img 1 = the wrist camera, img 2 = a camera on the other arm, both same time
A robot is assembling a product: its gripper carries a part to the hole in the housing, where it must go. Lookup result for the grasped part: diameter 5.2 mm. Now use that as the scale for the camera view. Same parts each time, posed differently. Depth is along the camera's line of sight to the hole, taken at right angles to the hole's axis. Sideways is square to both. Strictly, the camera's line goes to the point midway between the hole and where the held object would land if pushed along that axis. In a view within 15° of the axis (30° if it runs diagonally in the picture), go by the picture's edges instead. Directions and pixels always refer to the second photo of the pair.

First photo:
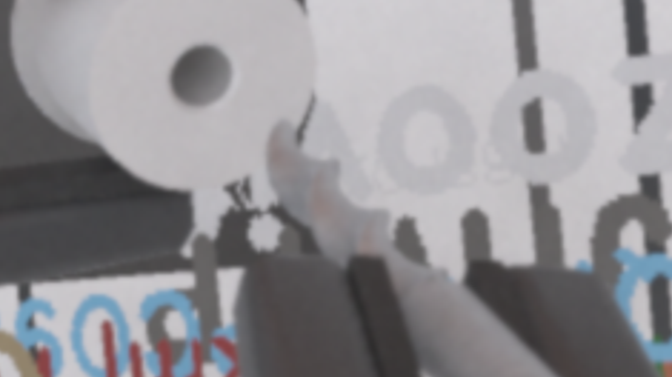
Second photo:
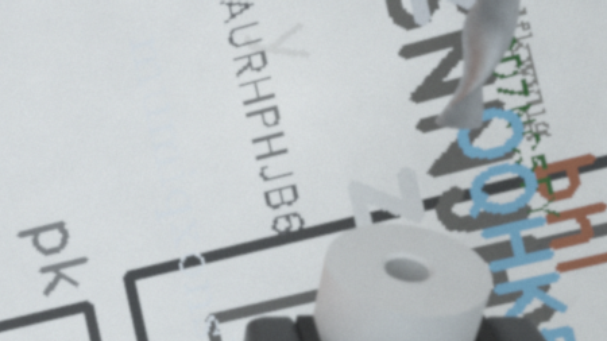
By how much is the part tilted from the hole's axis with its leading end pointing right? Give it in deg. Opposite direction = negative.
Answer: -1.8

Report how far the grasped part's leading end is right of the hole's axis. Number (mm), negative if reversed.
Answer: 1

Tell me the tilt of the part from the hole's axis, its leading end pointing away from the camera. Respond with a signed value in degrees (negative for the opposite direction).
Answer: 6.1

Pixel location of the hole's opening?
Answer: [407, 267]

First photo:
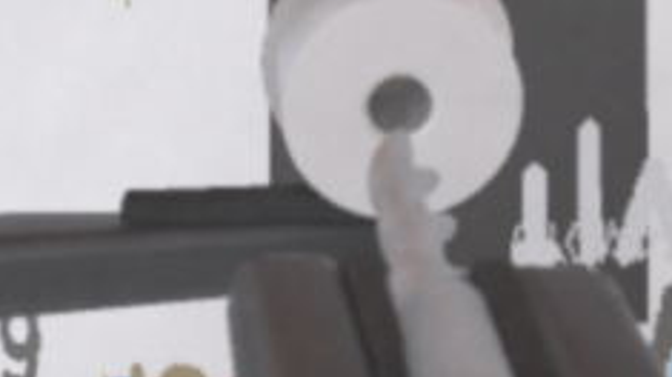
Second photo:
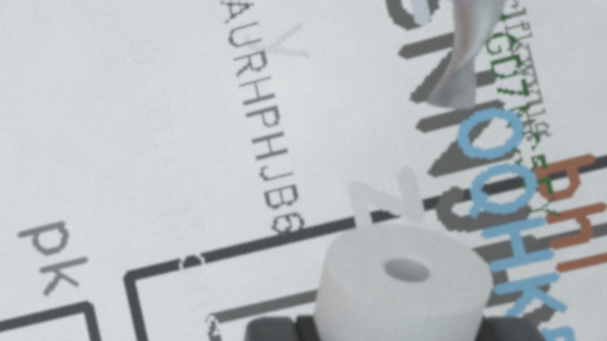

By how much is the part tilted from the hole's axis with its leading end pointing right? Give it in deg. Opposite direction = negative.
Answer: -0.1

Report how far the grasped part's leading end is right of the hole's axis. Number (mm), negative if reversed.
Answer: 0

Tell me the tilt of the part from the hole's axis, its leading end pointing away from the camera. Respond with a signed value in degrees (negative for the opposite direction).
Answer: 0.0

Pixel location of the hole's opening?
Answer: [407, 267]
